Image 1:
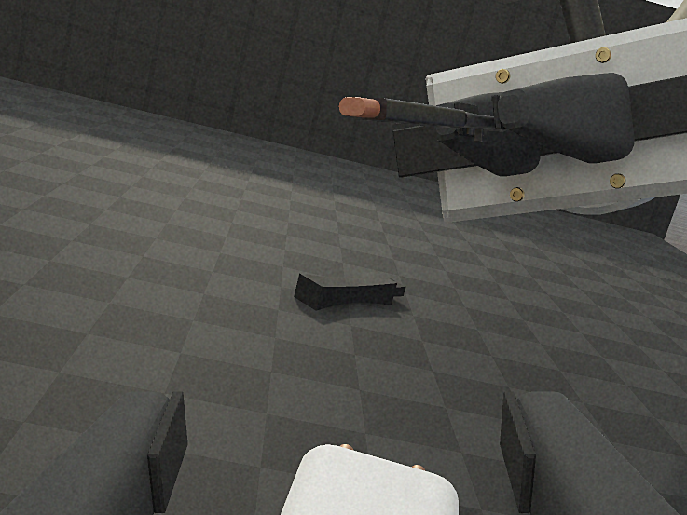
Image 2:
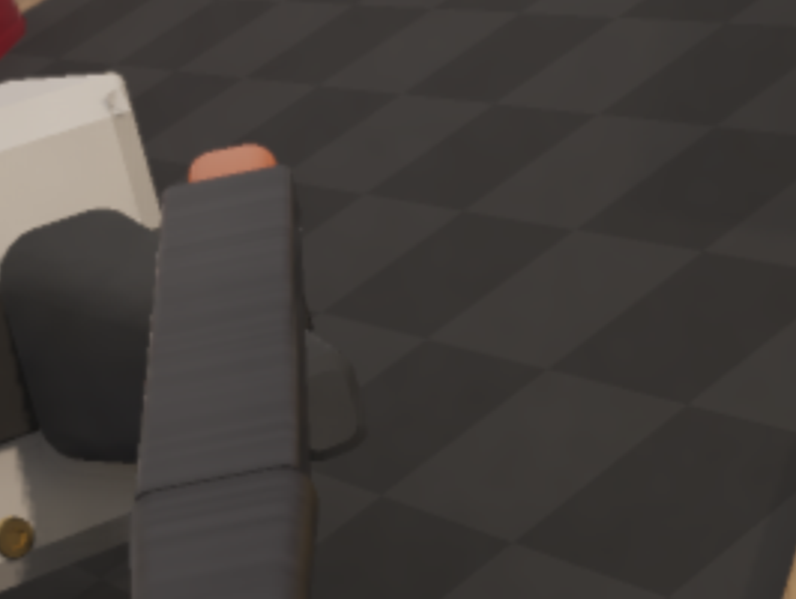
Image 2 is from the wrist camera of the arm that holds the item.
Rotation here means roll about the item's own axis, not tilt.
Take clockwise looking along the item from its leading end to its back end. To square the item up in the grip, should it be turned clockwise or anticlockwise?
anticlockwise
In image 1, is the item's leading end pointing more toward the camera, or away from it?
toward
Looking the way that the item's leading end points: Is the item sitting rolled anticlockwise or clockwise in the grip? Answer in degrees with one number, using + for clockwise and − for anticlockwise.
-12.0
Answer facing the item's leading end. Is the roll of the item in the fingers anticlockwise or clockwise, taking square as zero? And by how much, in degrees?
12.0 deg clockwise
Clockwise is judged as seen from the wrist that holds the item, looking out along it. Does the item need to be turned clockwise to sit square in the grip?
yes
